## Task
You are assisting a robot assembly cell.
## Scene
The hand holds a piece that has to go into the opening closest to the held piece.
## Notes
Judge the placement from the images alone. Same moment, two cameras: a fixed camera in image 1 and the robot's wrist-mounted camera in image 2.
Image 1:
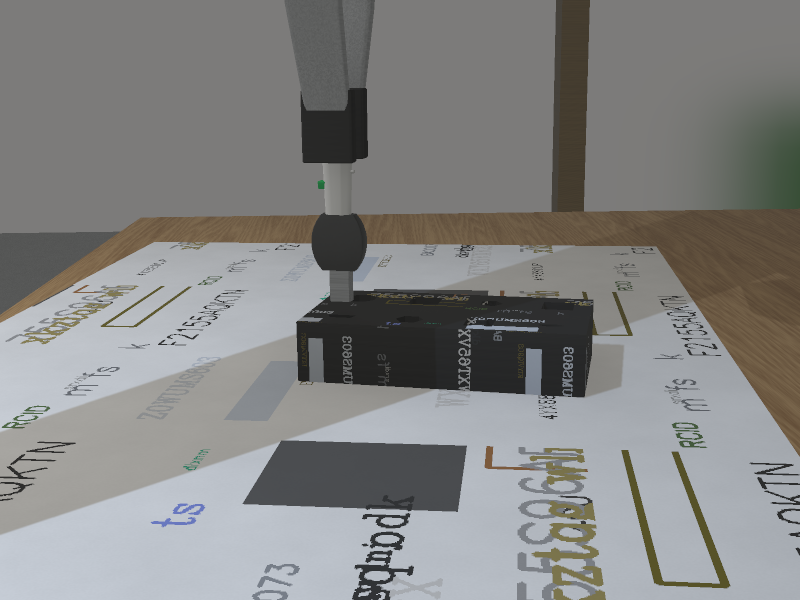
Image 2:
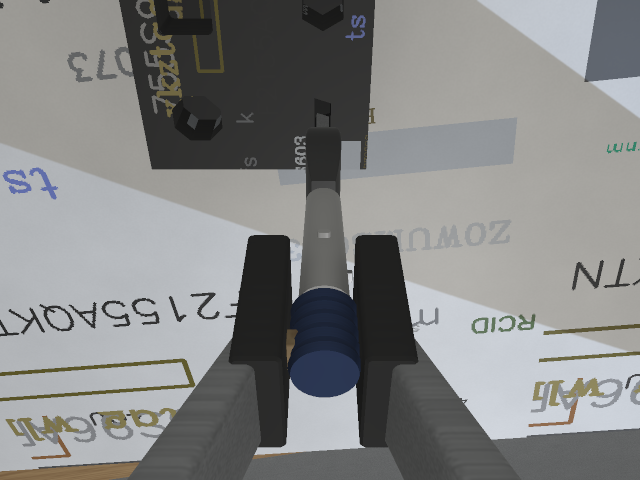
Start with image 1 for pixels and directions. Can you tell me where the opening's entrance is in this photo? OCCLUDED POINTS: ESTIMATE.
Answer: (341, 316)
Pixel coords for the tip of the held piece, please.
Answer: (340, 300)
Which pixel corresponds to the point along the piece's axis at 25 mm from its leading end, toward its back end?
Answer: (339, 247)
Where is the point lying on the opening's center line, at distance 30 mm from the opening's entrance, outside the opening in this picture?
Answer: (339, 252)
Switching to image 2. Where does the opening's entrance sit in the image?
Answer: (322, 118)
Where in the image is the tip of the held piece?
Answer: (322, 130)
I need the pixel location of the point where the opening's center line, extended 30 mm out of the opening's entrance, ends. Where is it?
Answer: (323, 170)
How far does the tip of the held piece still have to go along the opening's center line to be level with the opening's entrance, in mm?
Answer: 7 mm
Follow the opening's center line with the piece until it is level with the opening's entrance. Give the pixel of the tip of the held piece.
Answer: (322, 118)
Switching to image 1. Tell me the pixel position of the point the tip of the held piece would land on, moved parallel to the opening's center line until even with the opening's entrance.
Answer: (341, 316)
